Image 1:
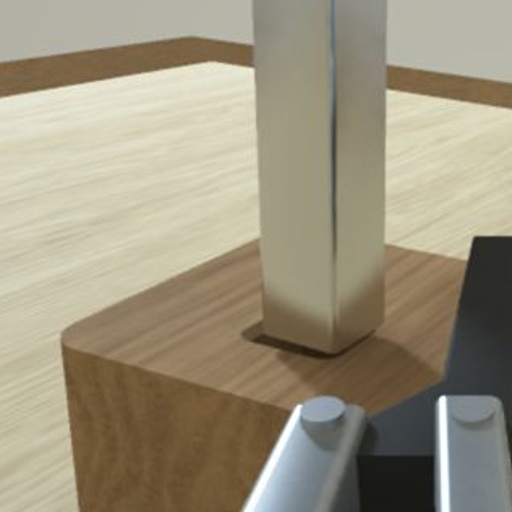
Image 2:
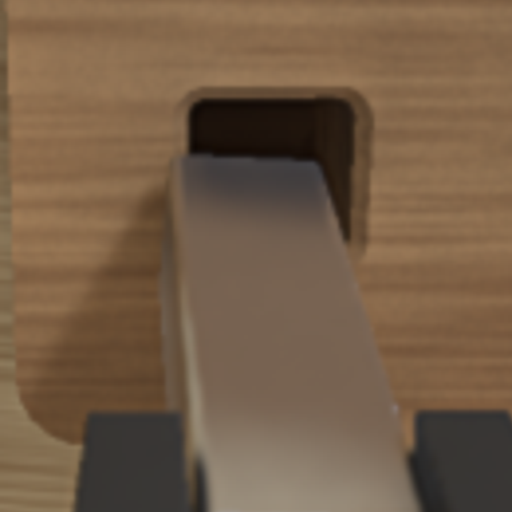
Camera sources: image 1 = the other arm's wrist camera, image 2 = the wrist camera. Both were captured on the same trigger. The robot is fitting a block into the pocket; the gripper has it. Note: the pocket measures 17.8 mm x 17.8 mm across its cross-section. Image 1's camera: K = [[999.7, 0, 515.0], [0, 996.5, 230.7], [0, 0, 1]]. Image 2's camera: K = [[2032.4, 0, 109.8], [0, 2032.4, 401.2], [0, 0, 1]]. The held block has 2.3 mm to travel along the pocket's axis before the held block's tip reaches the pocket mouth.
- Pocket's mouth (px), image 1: (314, 327)
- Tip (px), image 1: (324, 327)
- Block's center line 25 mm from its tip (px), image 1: (323, 195)
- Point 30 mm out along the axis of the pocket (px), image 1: (312, 172)
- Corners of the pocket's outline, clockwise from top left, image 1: (245, 335), (302, 302), (380, 320), (328, 356)
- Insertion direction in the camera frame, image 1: [-0.05, 0.94, 0.33]
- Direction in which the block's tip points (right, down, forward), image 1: [-0.05, 0.94, 0.33]
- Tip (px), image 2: (239, 231)
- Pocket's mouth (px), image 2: (270, 183)
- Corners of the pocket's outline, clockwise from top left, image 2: (187, 102), (358, 101), (350, 262), (185, 263)
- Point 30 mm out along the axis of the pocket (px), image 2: (294, 283)
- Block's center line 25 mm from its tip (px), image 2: (255, 318)
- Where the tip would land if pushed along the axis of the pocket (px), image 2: (238, 224)
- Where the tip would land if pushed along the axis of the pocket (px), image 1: (325, 339)

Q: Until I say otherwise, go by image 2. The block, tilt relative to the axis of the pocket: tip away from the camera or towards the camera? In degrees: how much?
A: 0 degrees

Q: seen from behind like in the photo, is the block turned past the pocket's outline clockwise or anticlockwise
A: clockwise

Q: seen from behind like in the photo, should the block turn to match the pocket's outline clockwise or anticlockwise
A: anticlockwise

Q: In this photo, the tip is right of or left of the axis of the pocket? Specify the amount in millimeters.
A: 4 mm left

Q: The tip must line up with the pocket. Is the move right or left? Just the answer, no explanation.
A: Right

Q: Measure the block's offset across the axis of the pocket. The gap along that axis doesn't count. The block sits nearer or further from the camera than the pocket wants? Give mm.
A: Further, 4 mm.

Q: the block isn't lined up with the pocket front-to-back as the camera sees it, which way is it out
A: back, away from the camera
